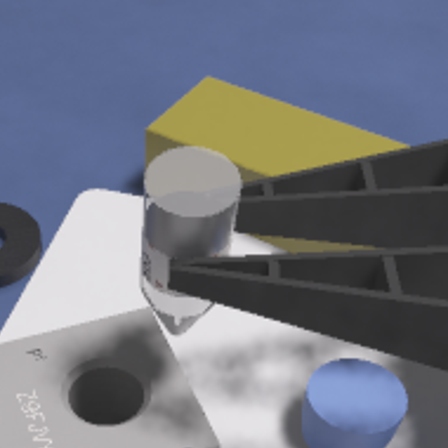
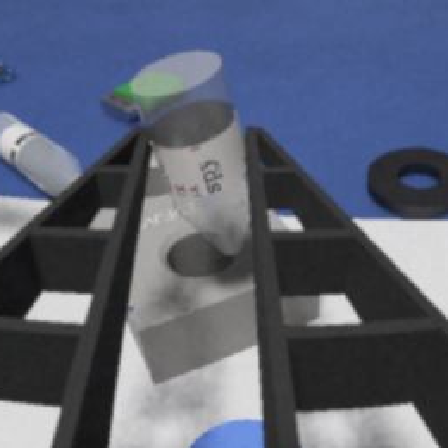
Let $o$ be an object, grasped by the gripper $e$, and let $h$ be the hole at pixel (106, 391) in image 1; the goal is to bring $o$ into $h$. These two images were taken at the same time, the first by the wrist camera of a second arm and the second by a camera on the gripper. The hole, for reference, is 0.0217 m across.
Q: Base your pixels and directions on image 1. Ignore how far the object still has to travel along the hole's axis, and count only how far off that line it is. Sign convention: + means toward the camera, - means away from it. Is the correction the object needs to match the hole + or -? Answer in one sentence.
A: The correction is +.

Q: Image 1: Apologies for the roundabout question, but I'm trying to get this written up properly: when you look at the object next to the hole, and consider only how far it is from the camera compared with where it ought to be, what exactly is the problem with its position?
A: It's too far from the camera

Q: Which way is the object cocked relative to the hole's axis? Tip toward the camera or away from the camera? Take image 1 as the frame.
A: Away

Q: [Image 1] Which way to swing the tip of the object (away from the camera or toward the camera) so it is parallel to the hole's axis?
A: Toward

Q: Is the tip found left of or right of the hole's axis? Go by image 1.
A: Right

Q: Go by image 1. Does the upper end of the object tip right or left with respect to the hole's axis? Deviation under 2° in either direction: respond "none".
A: none
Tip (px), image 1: (176, 328)
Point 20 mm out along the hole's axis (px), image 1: (104, 341)
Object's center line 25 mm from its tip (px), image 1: (183, 266)
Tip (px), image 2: (232, 248)
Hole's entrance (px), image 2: (200, 249)
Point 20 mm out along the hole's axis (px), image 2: (191, 196)
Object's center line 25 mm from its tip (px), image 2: (207, 172)
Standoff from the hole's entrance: 15.1 mm
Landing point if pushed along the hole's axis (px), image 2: (237, 288)
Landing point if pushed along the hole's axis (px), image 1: (174, 365)

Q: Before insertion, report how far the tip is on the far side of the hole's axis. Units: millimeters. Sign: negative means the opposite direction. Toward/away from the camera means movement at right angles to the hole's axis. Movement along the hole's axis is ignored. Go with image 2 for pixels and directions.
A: -19.6

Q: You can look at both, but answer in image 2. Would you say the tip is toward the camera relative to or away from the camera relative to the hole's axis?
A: Toward

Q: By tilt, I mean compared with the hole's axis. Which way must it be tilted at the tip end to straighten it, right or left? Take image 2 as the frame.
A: left

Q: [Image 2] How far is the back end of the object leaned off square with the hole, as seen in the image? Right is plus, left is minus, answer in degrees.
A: -8°
